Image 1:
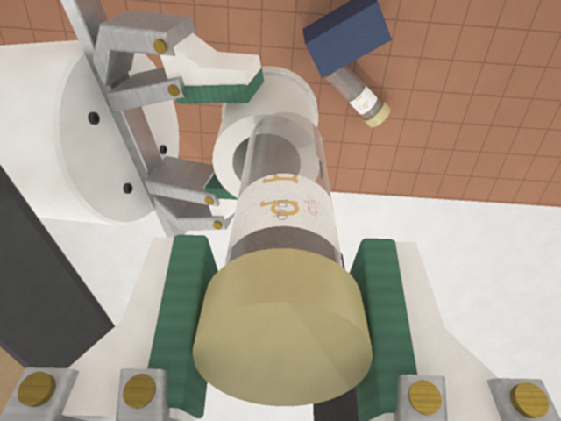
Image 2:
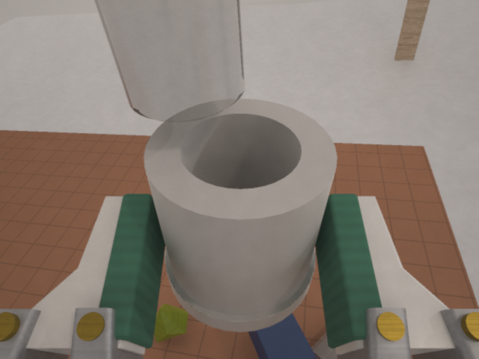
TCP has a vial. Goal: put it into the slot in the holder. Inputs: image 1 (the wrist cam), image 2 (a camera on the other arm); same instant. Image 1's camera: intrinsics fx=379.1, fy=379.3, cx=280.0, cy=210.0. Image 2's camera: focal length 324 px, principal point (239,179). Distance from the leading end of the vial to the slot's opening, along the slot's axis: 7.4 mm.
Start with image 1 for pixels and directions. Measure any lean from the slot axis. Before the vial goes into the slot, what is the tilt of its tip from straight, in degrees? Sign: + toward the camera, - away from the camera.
-4°
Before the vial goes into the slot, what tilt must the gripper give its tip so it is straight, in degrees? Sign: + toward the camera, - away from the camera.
+4°
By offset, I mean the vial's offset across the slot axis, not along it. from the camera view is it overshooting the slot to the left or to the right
to the right
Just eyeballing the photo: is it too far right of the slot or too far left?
It's too far right.
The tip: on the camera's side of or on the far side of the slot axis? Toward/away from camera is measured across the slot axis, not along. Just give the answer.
camera's side
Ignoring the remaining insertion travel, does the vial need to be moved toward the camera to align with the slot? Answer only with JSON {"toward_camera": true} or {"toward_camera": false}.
{"toward_camera": false}
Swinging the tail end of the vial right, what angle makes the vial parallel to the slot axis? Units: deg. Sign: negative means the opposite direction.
0
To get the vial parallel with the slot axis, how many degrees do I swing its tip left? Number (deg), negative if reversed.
0
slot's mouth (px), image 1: (266,164)
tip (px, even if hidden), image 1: (285,146)
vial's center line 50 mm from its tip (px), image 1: (283,248)
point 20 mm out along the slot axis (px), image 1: (263,198)
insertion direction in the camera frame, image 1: [0.01, -0.64, 0.77]
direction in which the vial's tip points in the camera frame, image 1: [0.02, -0.59, 0.81]
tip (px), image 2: (188,93)
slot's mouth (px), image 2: (240,146)
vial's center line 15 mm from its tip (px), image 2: (173,16)
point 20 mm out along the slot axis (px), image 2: (240,48)
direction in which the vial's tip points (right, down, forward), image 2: [0.07, 0.73, 0.68]
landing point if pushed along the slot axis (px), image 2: (191,123)
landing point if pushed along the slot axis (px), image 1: (285,135)
